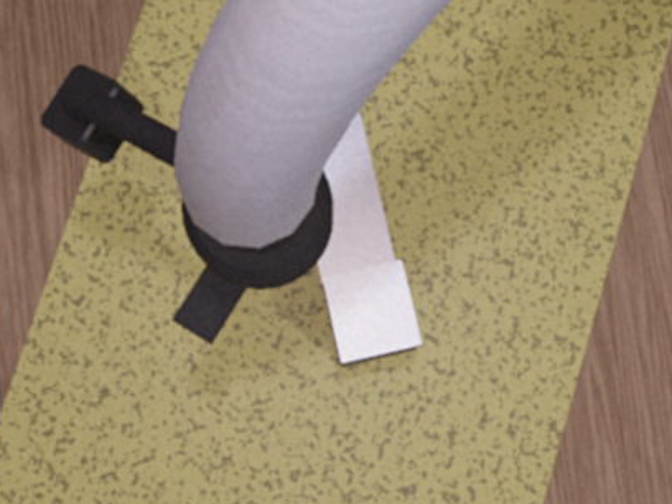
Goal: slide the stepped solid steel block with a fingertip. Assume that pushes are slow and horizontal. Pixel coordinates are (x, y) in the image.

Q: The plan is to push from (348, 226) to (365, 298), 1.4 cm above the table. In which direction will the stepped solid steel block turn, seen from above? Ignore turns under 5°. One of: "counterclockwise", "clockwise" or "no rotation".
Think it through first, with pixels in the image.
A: In the image, it goes mostly down.
The center of mass is at (360, 274).
The push's line passes through the center of mass.
Pushing down, through the center of mass, slides it with almost no turn.
Answer: no rotation
